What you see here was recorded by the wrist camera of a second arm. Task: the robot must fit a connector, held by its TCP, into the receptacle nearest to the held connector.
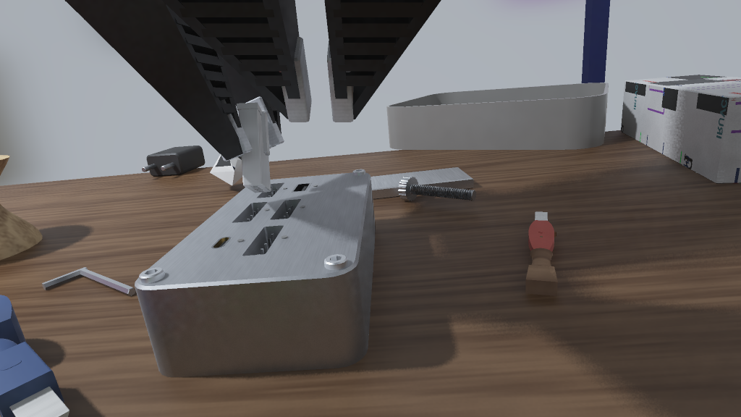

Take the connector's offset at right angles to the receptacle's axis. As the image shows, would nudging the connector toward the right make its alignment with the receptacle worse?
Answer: Yes

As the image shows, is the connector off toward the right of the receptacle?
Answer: Yes

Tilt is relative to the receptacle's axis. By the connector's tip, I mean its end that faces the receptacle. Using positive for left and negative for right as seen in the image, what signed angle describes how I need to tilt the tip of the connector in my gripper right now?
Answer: -6°

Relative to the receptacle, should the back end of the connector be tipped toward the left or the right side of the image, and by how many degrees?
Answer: Toward the left side, 6 degrees

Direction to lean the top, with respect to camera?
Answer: Toward the camera.

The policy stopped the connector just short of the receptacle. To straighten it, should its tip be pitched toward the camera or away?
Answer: Its tip should be pitched away from the camera.
